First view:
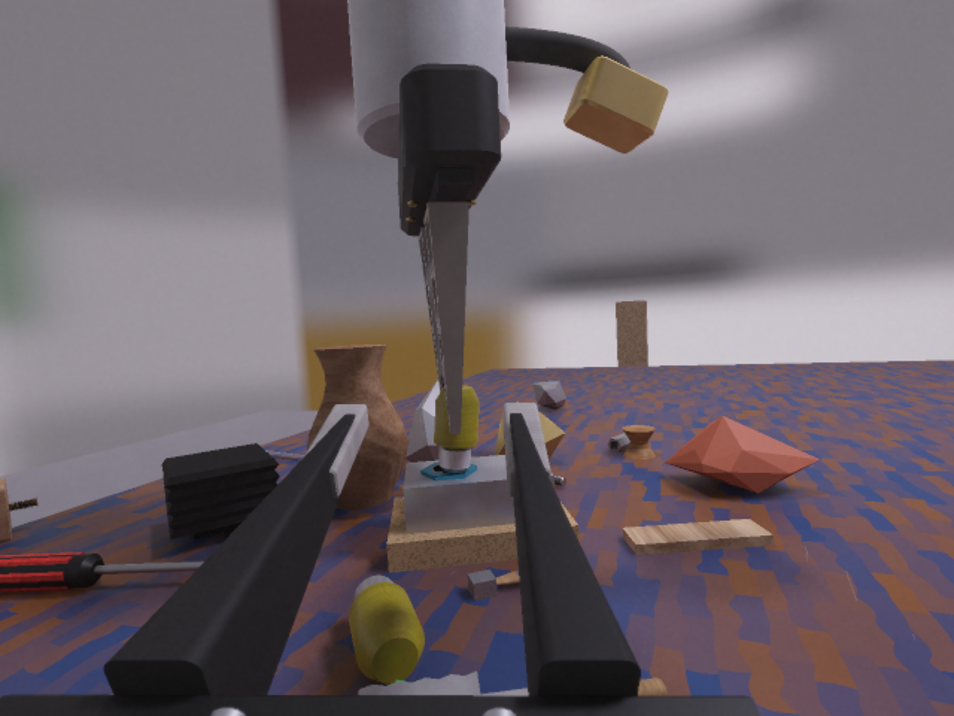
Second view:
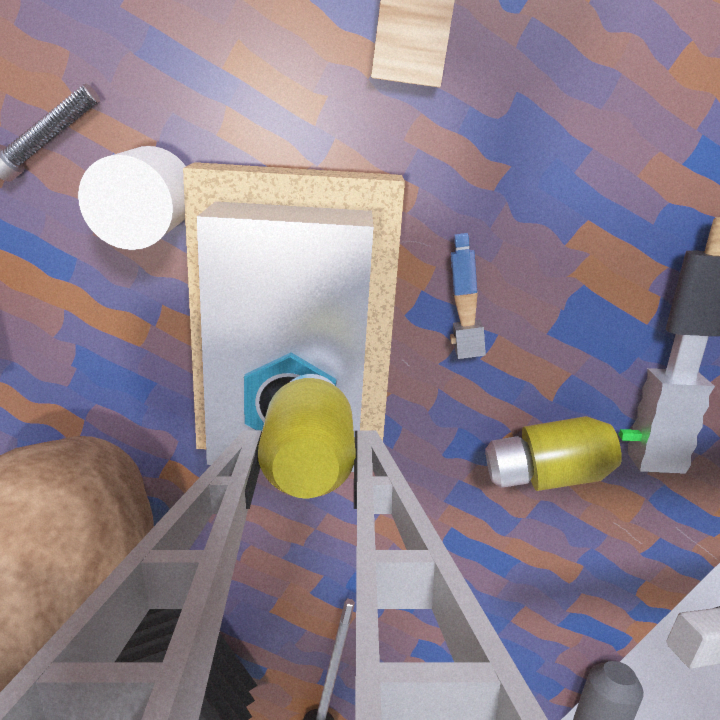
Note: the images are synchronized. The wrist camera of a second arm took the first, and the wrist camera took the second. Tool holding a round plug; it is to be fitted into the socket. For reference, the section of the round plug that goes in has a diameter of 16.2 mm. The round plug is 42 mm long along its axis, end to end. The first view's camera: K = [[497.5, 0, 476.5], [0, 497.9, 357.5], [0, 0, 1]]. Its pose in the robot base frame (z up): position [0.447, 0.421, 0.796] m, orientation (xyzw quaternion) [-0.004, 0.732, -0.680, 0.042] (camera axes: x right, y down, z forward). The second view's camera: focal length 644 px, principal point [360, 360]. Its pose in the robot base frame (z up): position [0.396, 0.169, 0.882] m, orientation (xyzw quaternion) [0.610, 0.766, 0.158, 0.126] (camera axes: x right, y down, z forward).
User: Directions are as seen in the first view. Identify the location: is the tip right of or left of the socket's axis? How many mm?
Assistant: 2.6 mm right
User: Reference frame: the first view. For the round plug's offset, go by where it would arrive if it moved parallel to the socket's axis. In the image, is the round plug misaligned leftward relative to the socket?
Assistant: No
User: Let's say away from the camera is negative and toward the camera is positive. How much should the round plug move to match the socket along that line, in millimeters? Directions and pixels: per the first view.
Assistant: -6.0 mm
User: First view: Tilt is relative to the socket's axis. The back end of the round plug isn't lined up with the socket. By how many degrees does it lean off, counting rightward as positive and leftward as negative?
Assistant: +6°
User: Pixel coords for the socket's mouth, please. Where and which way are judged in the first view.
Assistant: [449, 467]
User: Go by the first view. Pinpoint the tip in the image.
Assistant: [454, 469]
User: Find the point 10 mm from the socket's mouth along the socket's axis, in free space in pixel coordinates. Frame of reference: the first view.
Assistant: [447, 448]
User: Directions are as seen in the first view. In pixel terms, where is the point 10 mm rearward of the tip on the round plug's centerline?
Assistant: [455, 449]
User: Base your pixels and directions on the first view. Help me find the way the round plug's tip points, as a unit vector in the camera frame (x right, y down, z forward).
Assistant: [-0.05, 0.99, 0.10]
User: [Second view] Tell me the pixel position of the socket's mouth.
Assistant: [289, 404]
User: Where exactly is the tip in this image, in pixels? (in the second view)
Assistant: [311, 398]
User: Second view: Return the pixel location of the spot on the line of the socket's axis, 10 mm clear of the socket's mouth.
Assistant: [285, 421]
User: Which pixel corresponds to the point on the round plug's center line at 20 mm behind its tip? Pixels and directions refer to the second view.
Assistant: [309, 427]
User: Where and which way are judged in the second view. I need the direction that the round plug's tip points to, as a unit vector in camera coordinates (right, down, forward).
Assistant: [-0.04, -0.30, 0.95]
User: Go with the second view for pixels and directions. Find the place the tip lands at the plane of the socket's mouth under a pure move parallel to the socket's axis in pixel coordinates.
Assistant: [311, 397]
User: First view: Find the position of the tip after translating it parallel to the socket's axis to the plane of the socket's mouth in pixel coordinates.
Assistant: [454, 470]
